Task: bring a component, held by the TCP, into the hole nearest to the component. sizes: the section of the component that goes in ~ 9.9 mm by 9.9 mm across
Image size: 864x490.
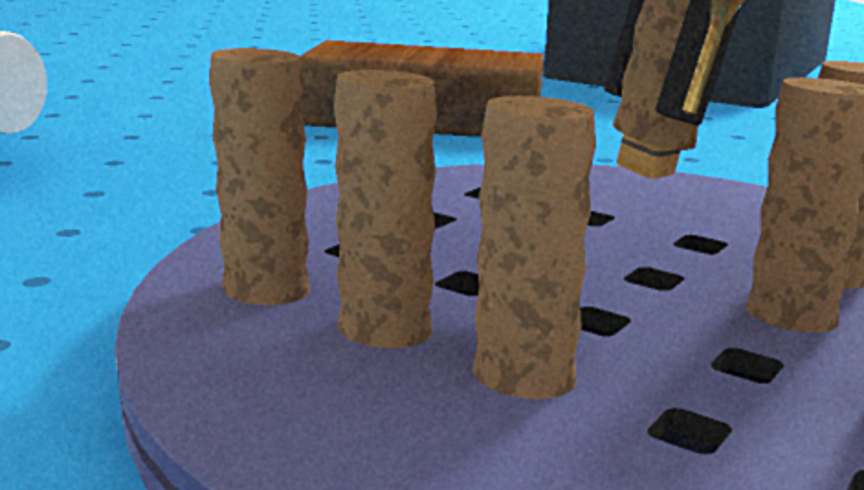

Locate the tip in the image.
[645, 169]
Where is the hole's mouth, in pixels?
[654, 278]
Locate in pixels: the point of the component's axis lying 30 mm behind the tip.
[681, 23]
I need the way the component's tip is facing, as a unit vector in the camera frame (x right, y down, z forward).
[-0.18, 0.90, 0.39]
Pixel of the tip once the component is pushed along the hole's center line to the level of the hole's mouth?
[634, 273]
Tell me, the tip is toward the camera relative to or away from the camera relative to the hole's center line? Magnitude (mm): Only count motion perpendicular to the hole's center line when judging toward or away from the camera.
Away, 2 mm
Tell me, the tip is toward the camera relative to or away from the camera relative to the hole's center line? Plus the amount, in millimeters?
Away, 2 mm
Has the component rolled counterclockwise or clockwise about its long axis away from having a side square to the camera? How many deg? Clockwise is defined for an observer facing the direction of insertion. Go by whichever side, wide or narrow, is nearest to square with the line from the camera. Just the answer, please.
Clockwise, 31°
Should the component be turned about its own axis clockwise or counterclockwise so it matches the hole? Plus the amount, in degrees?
Counterclockwise, 10°
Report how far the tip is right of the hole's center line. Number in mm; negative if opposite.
-4
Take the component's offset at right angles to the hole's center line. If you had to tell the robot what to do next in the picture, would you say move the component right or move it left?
I'd say move it right.
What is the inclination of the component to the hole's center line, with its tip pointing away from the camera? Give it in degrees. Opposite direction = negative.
1
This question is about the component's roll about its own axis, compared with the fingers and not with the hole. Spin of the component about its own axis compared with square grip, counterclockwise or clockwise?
Counterclockwise
